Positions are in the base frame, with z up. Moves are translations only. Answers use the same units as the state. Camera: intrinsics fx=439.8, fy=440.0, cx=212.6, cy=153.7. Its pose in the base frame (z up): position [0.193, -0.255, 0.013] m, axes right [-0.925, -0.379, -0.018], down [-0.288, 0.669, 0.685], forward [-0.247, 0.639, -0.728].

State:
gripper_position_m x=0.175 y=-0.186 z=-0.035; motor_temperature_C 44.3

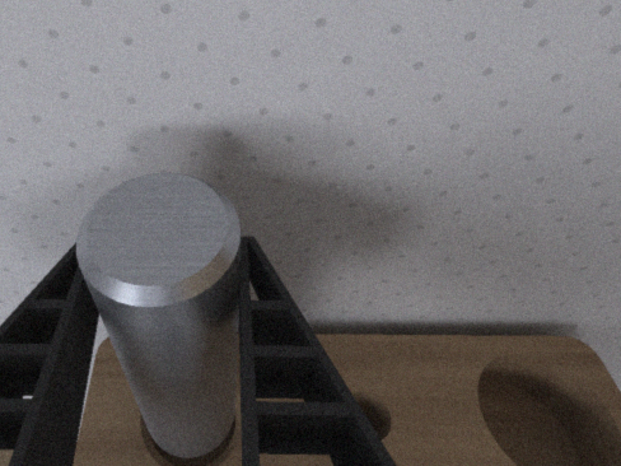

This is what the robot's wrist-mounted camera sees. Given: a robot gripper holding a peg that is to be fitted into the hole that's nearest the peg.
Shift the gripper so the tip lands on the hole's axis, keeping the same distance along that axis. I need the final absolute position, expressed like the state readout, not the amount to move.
x=0.175 y=-0.186 z=-0.035
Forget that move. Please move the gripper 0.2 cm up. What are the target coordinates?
x=0.175 y=-0.186 z=-0.033
